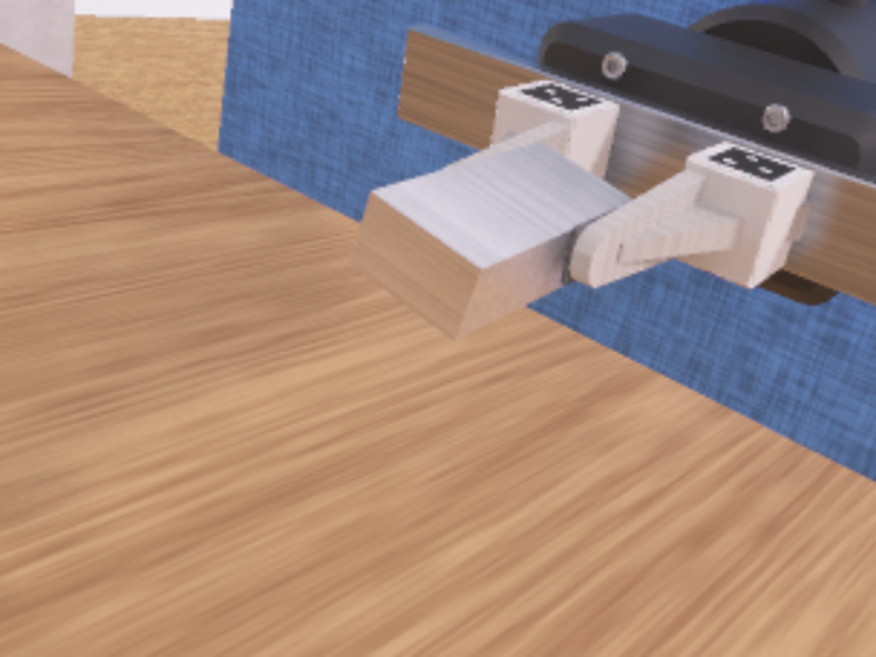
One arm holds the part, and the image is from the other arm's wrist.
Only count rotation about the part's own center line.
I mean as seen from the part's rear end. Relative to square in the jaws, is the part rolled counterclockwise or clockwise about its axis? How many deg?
11° counterclockwise
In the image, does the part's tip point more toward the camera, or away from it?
Toward
